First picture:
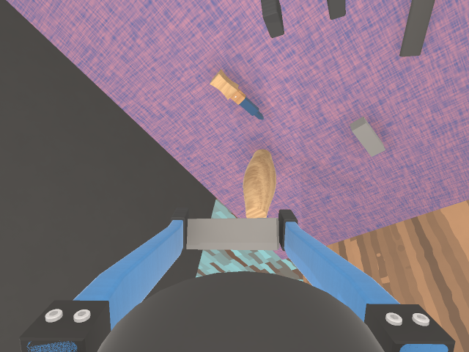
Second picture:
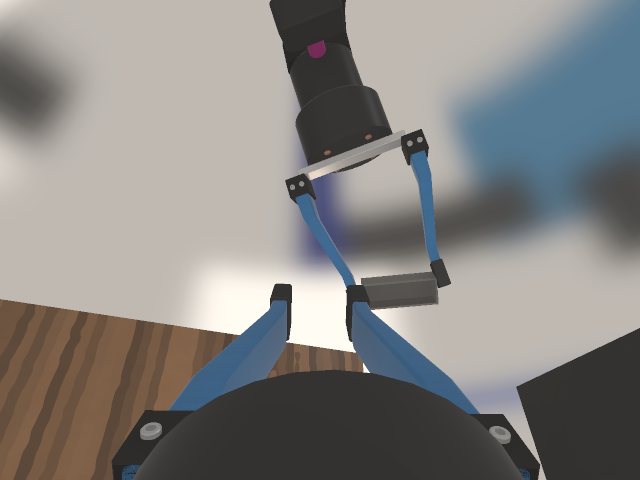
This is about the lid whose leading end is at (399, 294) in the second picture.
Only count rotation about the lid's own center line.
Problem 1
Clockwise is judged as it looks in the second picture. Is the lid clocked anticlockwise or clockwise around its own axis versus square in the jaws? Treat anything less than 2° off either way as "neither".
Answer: clockwise
